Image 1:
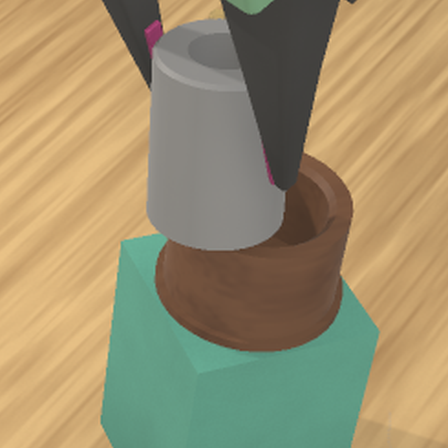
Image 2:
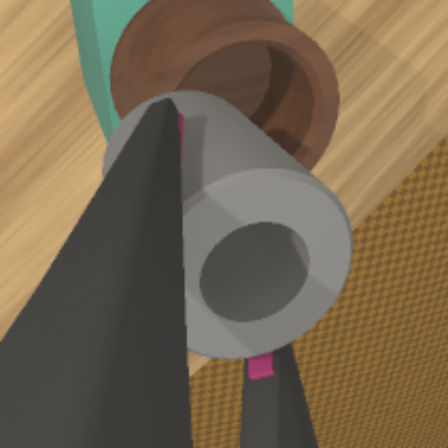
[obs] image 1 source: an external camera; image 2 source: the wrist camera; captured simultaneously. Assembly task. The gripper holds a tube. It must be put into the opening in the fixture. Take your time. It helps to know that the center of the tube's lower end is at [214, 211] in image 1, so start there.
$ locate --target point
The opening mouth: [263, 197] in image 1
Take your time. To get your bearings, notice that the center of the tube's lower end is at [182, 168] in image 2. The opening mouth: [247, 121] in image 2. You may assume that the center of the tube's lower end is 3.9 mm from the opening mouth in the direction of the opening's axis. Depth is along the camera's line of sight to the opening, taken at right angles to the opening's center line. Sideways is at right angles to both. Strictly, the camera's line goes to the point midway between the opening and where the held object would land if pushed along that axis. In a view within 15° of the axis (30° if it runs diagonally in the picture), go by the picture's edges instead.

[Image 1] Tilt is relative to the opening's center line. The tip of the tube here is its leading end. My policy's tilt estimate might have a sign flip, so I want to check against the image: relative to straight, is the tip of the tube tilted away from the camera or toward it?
The tip is tilted toward the camera.
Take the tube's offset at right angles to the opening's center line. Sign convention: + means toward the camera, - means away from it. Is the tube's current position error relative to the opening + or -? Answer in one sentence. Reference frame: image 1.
The error is +.
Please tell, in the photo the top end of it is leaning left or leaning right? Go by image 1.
left
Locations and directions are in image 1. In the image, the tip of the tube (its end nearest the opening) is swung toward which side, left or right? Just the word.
right
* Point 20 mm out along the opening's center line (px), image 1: [274, 136]
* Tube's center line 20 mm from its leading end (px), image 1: [219, 142]
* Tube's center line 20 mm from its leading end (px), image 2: [208, 206]
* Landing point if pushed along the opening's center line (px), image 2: [177, 159]
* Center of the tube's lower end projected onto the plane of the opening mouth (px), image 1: [212, 222]
